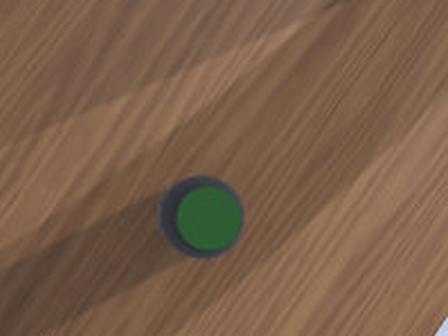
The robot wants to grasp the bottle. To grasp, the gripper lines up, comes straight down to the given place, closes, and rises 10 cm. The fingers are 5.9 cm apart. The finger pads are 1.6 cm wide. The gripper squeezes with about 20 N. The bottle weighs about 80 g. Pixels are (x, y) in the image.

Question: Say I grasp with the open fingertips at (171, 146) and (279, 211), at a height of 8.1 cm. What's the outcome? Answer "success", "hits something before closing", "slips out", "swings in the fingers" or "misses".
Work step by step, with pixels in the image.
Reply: Way in: clear.
The fingers overlap it by 2.3 cm from their tips.
They meet a corner or a slope.
That's too steep for friction to hold.
Answer: slips out
